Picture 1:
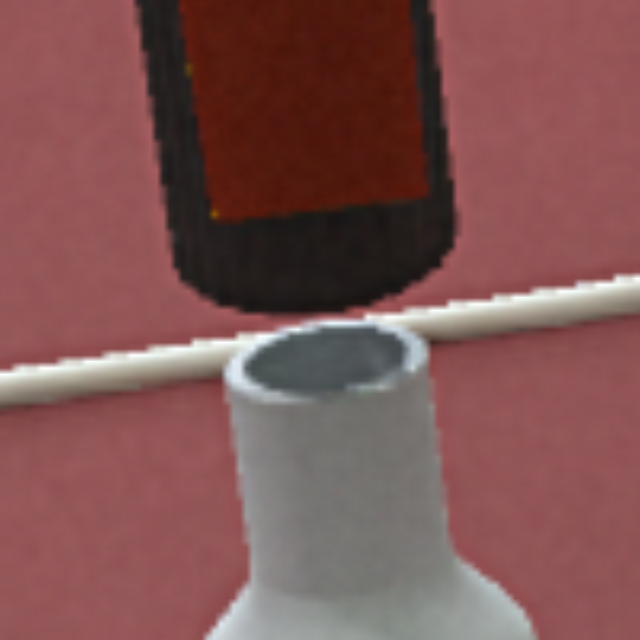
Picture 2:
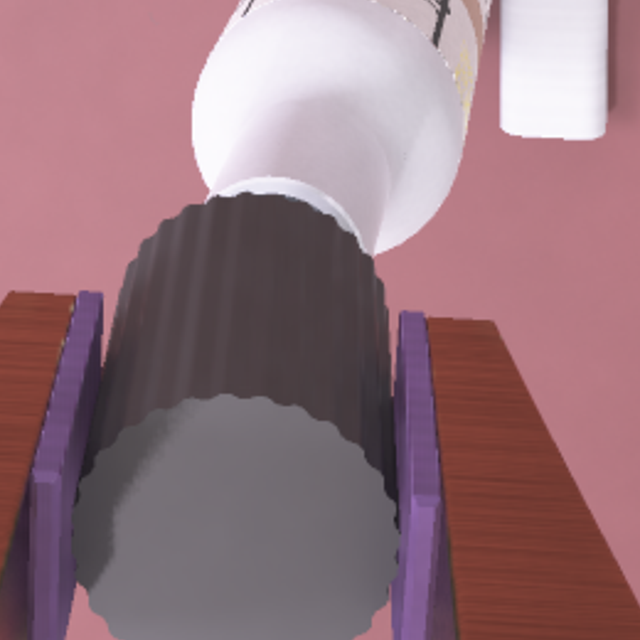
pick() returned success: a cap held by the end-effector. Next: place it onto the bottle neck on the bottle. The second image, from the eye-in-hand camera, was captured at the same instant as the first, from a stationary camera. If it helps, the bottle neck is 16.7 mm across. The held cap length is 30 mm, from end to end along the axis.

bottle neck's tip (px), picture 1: (325, 358)
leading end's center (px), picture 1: (315, 241)
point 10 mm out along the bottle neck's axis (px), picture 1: (311, 248)
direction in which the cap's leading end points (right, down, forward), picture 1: [0.05, 0.86, 0.50]
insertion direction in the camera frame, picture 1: [0.07, 0.93, 0.37]
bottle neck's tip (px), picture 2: (277, 262)
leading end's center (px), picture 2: (252, 315)
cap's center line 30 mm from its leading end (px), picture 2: (234, 540)
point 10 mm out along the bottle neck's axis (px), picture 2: (256, 318)
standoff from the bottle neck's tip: 10 mm
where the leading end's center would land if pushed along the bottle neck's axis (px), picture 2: (274, 257)
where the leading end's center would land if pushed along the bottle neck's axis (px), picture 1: (330, 357)
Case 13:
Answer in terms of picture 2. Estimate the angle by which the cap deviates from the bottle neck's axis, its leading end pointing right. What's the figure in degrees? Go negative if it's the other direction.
-8
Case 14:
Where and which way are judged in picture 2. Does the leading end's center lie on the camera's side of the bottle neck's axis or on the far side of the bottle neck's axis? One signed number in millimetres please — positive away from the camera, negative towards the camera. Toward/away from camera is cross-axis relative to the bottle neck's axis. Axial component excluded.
0
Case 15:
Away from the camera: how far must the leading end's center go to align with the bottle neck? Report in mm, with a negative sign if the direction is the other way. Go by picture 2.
0
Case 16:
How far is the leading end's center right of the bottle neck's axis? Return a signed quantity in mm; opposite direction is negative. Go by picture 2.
0
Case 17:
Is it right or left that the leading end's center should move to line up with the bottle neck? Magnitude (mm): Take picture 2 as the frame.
0 mm
